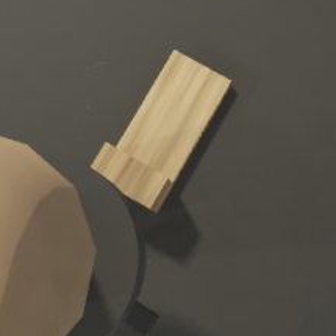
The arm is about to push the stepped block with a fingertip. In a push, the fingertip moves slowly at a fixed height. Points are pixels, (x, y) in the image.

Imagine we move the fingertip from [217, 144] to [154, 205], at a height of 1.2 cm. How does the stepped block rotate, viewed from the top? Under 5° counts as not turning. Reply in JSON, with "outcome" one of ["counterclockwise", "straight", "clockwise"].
{"outcome": "clockwise"}
